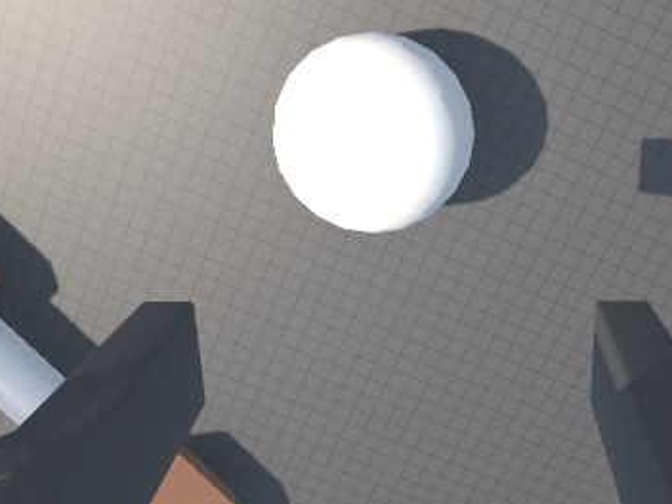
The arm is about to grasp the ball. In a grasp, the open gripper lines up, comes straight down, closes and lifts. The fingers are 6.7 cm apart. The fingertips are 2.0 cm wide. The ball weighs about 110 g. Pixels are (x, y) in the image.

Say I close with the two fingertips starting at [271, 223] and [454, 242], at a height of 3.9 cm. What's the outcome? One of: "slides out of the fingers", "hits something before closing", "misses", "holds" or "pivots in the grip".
slides out of the fingers
